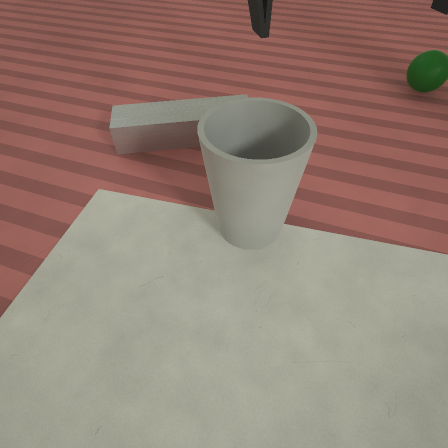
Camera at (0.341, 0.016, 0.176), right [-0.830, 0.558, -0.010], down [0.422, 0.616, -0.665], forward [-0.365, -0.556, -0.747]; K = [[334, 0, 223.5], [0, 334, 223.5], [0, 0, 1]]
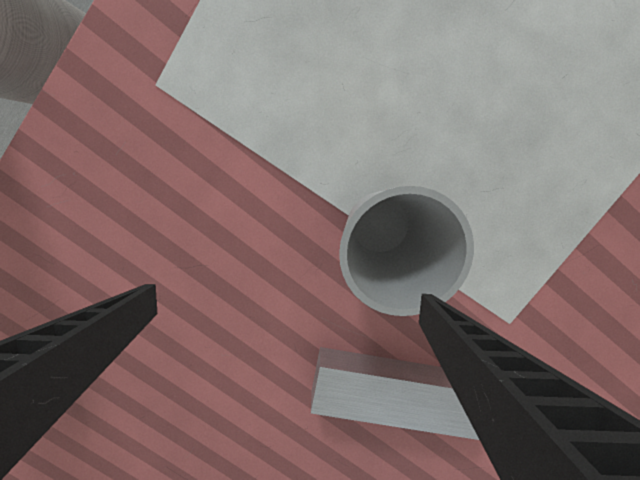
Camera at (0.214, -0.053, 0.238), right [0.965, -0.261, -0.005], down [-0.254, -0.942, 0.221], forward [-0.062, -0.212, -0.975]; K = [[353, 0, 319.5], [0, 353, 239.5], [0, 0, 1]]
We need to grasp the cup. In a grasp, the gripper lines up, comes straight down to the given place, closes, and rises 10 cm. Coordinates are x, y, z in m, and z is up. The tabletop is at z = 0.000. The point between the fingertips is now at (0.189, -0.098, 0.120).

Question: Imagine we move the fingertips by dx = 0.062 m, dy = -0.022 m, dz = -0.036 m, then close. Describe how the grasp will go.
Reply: The fingers miss it, and close on air.
